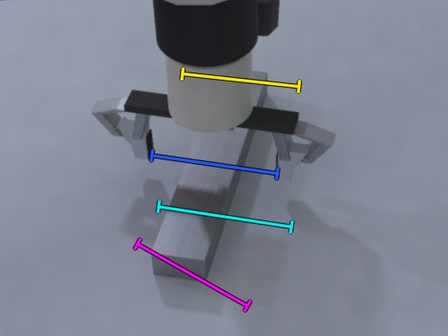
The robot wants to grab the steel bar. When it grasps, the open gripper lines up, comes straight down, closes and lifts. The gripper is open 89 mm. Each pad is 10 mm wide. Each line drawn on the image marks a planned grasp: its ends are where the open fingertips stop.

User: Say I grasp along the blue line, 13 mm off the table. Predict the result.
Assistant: It's held firmly, and lifts cleanly.
